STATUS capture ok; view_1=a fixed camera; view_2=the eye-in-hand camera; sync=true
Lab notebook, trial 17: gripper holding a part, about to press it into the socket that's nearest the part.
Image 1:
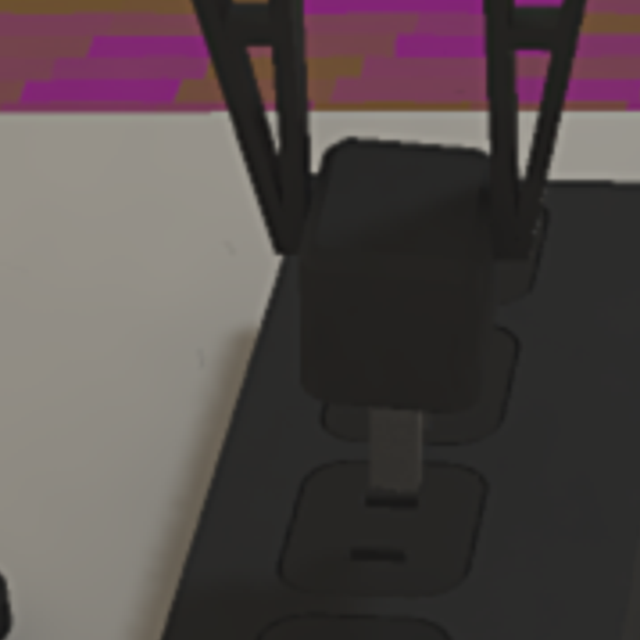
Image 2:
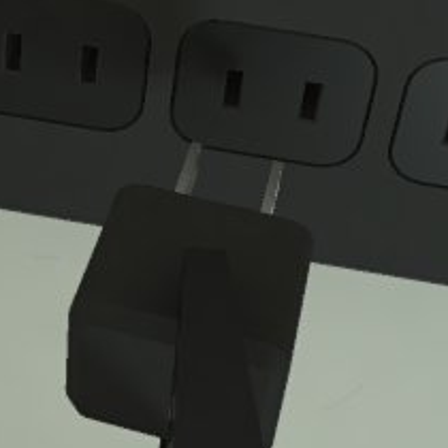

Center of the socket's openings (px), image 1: x=383, y=527
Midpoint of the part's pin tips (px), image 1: x=400, y=456
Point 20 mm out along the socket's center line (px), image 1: x=373, y=400
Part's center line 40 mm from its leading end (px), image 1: x=401, y=207
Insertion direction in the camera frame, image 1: [0.04, 0.78, 0.63]
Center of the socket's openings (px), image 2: x=271, y=96
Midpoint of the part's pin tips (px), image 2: x=235, y=165
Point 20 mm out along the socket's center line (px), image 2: x=263, y=175
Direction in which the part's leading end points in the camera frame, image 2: [0.23, -0.54, 0.81]
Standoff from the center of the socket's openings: 14.1 mm
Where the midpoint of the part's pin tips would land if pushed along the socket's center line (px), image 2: x=242, y=110
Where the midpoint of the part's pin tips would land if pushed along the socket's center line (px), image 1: x=407, y=545
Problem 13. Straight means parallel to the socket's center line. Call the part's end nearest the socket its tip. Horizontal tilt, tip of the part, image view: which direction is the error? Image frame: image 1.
Left
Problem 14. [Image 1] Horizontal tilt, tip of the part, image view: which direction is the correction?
Right
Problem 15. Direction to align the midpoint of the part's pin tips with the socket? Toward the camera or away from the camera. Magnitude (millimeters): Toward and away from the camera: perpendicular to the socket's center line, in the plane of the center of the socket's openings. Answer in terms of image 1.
Away, 4.8 mm
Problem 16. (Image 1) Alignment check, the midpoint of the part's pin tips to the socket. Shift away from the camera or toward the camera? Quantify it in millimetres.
Away, 4.8 mm
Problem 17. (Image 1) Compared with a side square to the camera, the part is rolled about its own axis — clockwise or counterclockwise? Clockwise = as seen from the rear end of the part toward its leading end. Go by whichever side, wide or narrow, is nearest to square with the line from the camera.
Clockwise
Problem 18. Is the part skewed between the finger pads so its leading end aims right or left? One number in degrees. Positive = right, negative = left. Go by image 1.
-4
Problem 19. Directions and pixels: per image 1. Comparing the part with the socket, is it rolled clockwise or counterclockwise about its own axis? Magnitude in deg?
Counterclockwise, 1°
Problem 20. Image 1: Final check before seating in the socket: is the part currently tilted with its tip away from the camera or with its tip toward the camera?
It is tilted with its tip 7° away from the camera.
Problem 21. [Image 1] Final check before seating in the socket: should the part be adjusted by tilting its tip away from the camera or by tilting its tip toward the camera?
It should be adjusted by tilting its tip 7° toward the camera.
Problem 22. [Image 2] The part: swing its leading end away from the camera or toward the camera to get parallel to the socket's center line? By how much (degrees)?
Away, 4°
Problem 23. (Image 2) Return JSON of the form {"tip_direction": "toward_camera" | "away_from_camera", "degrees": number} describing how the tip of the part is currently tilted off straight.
{"tip_direction": "toward_camera", "degrees": 4}
